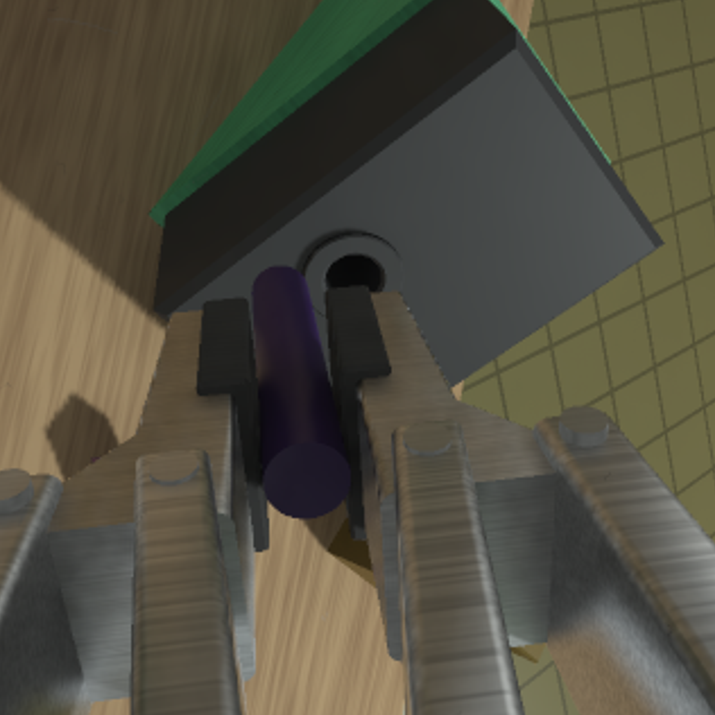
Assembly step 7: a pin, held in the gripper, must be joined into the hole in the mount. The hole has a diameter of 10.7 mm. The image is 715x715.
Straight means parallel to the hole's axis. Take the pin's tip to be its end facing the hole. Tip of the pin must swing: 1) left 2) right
2
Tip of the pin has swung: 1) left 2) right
1
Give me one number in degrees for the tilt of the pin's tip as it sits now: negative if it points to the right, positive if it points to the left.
+2.0°
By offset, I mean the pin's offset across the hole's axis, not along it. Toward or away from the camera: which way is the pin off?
Toward the camera
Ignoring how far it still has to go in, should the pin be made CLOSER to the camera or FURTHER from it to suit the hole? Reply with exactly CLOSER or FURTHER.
FURTHER
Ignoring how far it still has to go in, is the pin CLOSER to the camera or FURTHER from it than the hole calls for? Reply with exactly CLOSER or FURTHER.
CLOSER
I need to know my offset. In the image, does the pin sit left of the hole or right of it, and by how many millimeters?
Left of it, 13.4 mm
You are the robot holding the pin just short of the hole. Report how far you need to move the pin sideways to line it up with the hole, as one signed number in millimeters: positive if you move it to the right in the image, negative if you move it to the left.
+13.4 mm
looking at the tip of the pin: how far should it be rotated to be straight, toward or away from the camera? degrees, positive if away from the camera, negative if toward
-11.1°
